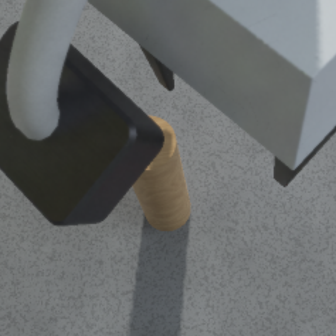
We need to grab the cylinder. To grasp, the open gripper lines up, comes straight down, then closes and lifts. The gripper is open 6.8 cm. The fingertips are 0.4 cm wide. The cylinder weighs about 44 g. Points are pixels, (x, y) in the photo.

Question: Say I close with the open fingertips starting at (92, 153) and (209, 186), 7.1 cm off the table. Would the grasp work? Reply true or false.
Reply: true
